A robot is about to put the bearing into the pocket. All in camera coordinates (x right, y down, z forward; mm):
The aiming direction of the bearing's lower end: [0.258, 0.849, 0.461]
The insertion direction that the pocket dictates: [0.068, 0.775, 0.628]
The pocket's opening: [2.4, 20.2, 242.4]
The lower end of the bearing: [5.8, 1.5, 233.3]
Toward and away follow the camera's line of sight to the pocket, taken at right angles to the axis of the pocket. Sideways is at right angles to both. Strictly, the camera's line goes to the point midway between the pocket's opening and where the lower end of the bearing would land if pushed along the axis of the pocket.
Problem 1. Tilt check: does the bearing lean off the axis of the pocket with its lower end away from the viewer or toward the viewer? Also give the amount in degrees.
Toward, 11 degrees

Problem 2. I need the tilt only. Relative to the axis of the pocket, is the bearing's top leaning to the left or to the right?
Left

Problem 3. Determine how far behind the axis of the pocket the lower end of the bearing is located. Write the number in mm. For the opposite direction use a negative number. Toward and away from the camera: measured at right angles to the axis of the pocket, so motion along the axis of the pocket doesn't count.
4.5

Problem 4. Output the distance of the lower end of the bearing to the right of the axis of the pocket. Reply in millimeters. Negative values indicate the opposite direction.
5.0
